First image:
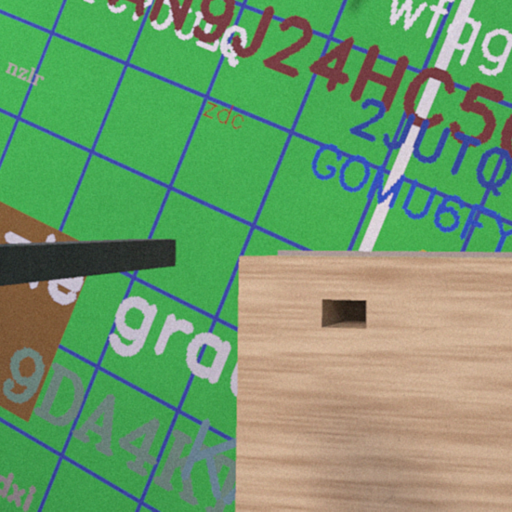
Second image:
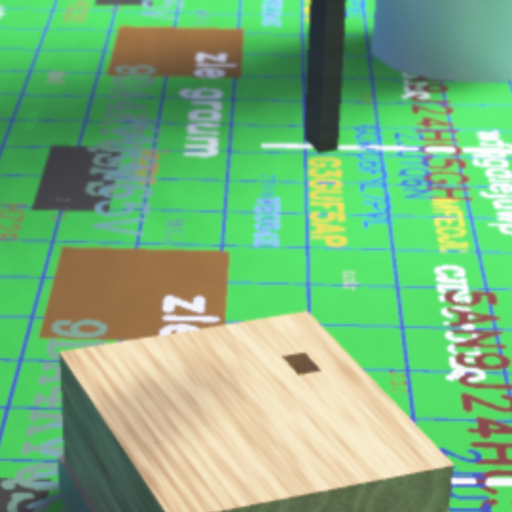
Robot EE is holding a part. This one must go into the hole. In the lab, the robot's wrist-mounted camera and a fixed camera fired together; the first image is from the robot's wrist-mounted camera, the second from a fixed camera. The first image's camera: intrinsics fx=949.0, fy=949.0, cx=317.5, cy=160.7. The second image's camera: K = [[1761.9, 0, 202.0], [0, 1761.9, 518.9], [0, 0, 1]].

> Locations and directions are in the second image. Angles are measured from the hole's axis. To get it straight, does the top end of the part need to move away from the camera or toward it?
Away

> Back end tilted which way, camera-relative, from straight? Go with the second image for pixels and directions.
Toward the camera.

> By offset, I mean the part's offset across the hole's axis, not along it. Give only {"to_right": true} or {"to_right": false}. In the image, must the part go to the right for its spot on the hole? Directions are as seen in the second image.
{"to_right": false}

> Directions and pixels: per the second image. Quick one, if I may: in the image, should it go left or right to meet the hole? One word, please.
left

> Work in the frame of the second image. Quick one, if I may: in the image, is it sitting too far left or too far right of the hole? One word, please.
right

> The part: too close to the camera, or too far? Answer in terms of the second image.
Too far
